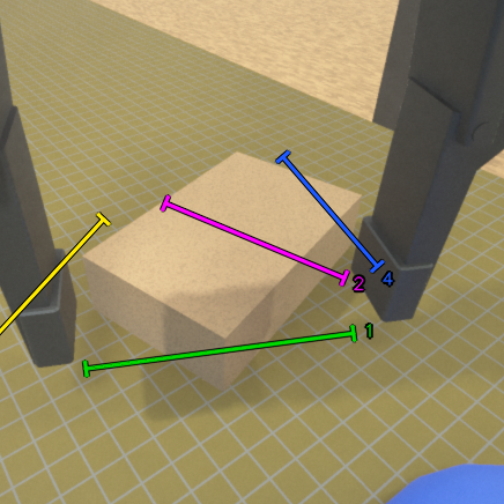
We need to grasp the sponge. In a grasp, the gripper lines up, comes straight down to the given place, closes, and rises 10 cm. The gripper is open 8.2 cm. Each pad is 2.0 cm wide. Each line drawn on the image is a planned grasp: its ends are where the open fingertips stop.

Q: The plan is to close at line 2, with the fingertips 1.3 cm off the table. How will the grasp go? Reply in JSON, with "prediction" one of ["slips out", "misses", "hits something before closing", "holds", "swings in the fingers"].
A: {"prediction": "holds"}
